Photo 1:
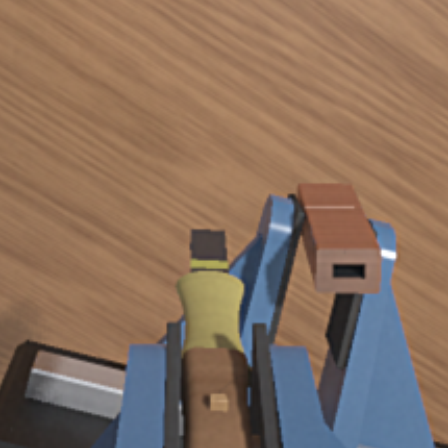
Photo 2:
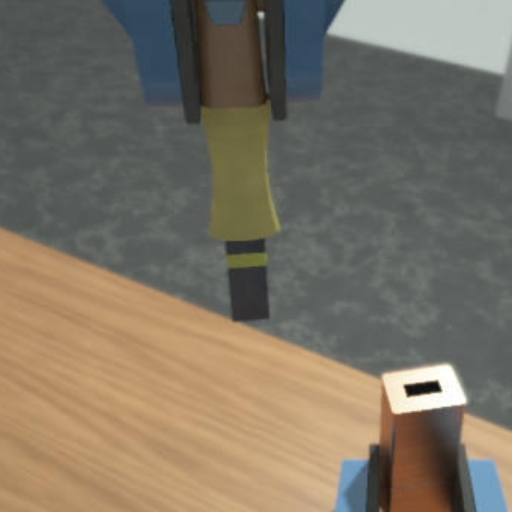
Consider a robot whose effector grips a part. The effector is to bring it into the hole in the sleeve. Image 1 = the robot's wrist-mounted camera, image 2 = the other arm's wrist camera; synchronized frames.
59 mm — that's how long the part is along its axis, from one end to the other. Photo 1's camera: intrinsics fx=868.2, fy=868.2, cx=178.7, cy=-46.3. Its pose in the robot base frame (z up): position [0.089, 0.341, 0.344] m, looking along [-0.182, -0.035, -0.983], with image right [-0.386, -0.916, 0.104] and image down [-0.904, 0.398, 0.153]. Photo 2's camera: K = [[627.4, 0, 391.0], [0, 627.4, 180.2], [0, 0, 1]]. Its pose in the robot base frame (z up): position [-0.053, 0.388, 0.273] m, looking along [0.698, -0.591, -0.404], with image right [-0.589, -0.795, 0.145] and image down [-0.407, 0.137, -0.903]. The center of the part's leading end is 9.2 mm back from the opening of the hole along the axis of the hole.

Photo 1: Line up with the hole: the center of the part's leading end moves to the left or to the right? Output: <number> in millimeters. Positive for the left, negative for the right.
-22
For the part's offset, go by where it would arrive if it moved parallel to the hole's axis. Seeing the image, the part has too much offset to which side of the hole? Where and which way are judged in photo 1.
The left
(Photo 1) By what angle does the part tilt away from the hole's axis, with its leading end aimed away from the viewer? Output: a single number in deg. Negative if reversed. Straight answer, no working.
0
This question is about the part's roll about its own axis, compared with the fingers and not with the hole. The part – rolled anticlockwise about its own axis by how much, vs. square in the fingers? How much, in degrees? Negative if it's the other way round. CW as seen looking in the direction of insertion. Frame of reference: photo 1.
-2
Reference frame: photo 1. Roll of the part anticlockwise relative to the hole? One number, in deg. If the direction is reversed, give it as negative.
-2
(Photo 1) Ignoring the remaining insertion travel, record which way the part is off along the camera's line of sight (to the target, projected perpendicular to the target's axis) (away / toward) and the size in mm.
Toward, 16 mm
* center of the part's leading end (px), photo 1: (207, 236)
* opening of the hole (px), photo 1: (348, 271)
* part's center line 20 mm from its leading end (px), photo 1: (210, 305)
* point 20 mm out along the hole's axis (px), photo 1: (372, 338)
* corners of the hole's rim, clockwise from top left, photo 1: (332, 263), (365, 264), (365, 278), (331, 278)
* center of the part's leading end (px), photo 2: (251, 315)
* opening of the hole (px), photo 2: (422, 388)
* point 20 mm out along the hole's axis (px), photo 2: (431, 282)
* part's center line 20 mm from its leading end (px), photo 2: (242, 203)
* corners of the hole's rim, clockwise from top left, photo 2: (402, 384), (438, 379), (443, 392), (406, 397)
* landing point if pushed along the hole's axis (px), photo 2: (254, 361)
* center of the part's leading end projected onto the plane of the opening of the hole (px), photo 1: (206, 211)
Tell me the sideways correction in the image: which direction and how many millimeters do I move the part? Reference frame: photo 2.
Right, 27 mm
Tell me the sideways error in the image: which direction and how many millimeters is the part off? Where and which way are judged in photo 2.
Left, 27 mm
